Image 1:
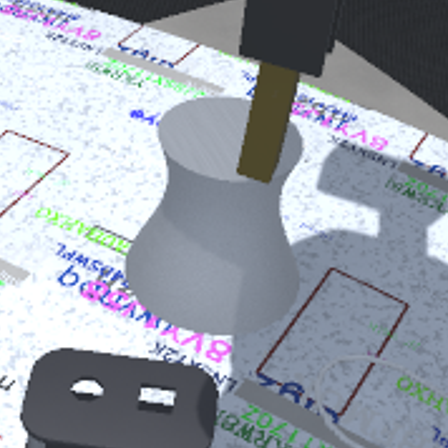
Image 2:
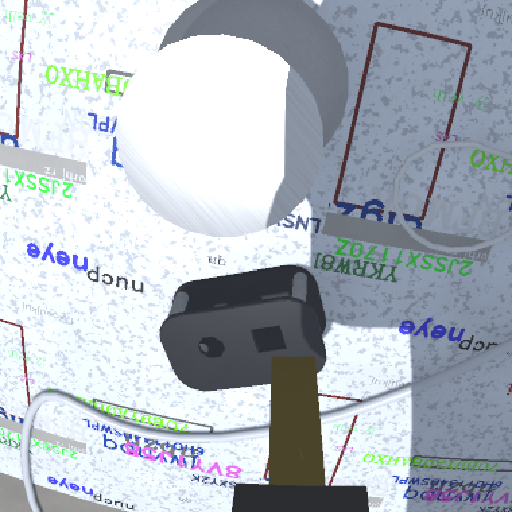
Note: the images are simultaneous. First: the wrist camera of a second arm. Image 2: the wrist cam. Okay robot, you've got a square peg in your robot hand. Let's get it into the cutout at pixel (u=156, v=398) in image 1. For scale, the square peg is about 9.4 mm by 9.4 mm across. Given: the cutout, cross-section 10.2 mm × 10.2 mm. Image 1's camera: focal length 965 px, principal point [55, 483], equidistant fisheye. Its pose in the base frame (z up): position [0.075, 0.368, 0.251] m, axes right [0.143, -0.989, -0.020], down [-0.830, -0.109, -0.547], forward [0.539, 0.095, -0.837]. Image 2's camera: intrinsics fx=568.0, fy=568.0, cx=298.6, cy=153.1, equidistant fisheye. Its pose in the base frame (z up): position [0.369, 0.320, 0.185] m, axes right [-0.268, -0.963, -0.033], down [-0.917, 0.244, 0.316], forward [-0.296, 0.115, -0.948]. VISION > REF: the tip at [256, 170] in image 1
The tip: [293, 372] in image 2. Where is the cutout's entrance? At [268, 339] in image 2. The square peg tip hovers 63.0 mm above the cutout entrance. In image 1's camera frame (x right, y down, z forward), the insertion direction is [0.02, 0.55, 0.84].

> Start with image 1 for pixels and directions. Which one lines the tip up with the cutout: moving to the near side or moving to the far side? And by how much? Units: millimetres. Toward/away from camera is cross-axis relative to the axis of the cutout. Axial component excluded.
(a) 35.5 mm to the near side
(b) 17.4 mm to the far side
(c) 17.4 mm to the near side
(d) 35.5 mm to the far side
a
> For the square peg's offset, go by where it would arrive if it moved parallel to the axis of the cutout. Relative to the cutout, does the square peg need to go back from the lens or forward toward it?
Forward toward the lens, 35.5 mm.
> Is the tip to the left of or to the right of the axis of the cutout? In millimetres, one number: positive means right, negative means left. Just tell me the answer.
+19.5
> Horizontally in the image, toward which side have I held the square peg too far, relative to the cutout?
The right.
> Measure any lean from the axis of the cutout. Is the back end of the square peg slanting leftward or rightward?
It slants rightward.
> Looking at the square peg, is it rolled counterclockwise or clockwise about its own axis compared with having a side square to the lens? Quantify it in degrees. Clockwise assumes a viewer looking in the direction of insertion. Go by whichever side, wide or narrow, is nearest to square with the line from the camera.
clockwise, 8°
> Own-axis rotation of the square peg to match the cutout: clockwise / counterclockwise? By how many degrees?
counterclockwise, 14°
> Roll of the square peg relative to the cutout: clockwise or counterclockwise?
clockwise
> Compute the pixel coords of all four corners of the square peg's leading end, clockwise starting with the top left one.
[246, 157], [275, 167], [267, 184], [237, 173]
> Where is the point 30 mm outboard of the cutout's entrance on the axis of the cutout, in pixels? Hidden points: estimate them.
[163, 331]
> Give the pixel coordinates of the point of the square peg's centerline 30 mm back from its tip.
[277, 81]
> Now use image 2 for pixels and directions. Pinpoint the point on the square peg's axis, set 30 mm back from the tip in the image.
[295, 473]
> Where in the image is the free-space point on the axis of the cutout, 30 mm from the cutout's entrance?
[261, 396]
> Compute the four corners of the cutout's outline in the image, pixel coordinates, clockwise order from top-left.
[250, 330], [279, 325], [286, 348], [258, 352]
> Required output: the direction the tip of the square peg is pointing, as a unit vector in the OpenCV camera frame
[-0.02, -0.30, 0.95]
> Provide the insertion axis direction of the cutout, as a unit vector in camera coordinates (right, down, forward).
[0.03, -0.32, 0.95]
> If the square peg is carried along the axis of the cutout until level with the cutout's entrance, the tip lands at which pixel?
[301, 242]
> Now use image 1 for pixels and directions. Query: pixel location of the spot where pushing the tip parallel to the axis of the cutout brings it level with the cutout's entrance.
[231, 323]
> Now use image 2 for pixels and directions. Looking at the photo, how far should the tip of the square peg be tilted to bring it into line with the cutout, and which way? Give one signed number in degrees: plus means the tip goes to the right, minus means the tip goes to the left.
3°
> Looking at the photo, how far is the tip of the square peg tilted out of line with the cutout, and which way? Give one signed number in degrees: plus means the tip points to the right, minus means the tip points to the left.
-3°
